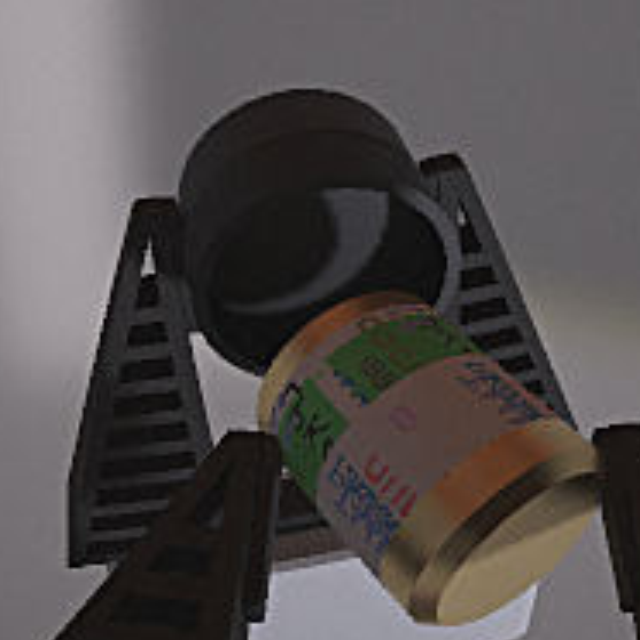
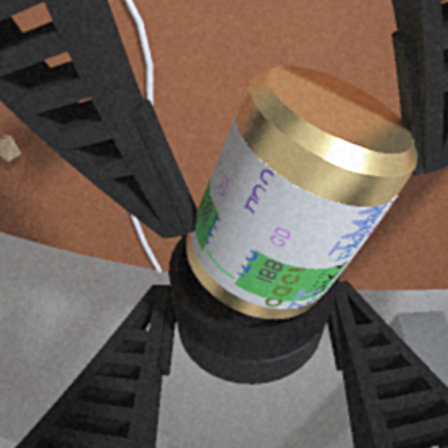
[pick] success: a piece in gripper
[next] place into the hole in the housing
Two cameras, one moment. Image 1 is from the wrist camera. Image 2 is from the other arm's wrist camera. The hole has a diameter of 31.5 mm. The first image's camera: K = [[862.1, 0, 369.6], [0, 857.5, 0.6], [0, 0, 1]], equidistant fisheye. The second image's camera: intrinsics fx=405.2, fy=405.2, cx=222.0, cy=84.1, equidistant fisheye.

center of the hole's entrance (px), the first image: (330, 289)
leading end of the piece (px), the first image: (341, 367)
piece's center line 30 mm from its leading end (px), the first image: (497, 527)
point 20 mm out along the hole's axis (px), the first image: (370, 401)
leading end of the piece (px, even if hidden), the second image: (254, 263)
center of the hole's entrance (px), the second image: (254, 264)
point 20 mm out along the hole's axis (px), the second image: (258, 191)
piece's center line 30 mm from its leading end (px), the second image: (329, 130)
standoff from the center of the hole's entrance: 8 mm
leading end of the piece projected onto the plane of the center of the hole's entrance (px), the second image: (252, 289)
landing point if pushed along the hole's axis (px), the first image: (327, 326)
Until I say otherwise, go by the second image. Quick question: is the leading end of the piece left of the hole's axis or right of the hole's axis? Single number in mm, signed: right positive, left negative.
0
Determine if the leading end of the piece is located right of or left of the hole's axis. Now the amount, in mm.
0 mm
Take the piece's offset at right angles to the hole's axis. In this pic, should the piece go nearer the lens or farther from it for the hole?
Farther
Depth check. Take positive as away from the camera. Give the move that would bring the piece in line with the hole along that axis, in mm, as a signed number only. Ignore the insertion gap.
+7
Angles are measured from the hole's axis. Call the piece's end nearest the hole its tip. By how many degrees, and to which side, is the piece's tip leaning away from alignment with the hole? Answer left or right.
19 degrees, left
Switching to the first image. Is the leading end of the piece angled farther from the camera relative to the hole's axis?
no
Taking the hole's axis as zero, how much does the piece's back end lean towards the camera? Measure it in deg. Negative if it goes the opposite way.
-4
